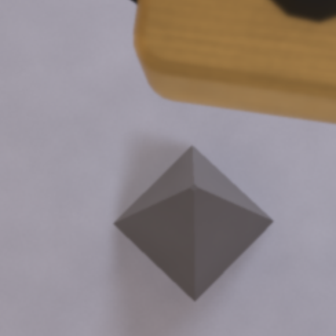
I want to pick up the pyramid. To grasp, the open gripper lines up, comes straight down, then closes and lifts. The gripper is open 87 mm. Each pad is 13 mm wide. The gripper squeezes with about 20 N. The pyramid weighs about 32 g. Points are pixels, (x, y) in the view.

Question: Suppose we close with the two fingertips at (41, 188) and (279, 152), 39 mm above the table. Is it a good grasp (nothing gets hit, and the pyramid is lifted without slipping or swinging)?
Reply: No.
